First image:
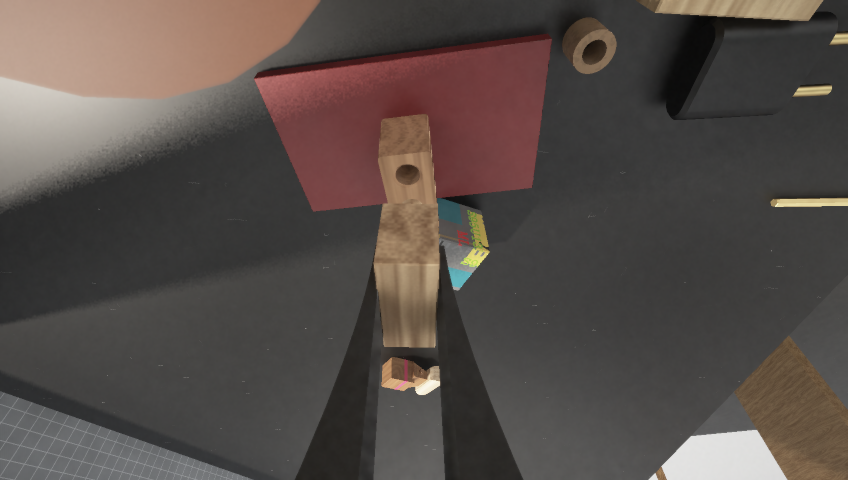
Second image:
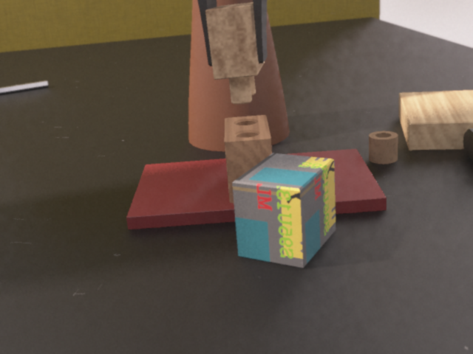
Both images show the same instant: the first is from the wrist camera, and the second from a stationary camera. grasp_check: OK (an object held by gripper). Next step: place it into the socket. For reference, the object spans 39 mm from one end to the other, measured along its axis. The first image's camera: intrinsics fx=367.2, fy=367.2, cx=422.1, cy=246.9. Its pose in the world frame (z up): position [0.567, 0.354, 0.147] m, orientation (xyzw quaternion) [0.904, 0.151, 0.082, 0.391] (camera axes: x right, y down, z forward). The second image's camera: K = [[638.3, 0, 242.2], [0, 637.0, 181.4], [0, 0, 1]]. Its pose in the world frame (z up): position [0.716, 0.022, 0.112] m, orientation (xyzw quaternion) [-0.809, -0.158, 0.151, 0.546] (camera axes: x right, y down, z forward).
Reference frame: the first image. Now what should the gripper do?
Swing the object's tail end 3 deg right and 4 deg away from the camera, pivoting on its leading end. Turn it 7 deg counterclockwise, as seen from its tail end. Shift the object 3.8 mm towards the camera. Then push it straight in.
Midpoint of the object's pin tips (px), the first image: x=412, y=227
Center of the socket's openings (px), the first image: x=411, y=195
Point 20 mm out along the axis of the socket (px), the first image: x=411, y=231
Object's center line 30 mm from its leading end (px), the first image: x=409, y=288
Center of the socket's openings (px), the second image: x=246, y=127
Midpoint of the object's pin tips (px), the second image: x=244, y=98
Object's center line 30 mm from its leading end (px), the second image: x=236, y=27
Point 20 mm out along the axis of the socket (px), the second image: x=243, y=83
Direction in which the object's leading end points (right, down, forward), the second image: [0.11, 0.95, 0.29]
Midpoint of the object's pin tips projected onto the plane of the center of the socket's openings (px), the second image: x=246, y=130
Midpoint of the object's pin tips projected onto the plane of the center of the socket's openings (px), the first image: x=412, y=203
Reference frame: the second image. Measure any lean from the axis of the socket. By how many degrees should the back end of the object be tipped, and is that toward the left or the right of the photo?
2°, toward the right.
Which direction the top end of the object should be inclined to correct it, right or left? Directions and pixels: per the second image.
It should be inclined to the right.
